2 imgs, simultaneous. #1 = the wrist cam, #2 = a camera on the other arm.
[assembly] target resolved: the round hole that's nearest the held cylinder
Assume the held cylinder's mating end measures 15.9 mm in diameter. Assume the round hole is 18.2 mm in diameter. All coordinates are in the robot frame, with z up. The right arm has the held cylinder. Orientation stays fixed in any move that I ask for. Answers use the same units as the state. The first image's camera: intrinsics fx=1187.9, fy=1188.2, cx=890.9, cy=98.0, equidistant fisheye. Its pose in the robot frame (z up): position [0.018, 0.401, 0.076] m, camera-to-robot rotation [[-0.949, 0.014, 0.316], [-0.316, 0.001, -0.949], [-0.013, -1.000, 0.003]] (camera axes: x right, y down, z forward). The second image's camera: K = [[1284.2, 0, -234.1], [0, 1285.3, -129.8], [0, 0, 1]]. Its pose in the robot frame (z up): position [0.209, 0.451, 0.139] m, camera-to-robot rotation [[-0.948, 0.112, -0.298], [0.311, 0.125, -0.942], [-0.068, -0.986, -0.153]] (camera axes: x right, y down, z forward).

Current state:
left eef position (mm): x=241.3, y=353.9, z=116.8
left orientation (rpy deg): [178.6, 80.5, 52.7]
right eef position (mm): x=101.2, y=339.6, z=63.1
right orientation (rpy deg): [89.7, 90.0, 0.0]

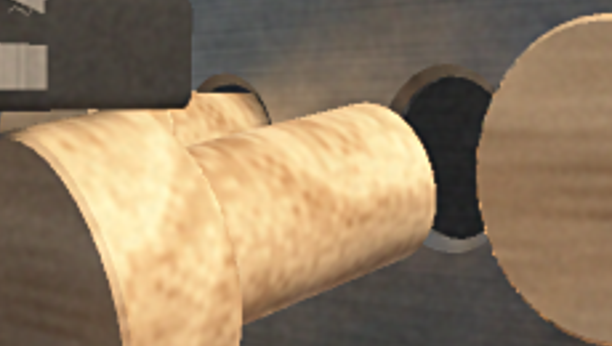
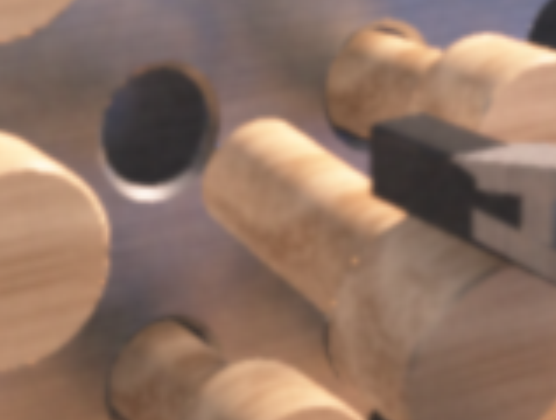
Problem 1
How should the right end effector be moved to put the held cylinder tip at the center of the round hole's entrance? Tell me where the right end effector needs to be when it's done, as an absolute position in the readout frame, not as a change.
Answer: x=104.8, y=325.6, z=64.5
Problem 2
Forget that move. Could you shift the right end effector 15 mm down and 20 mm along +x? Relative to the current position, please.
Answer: x=20.0, y=0.0, z=-15.0
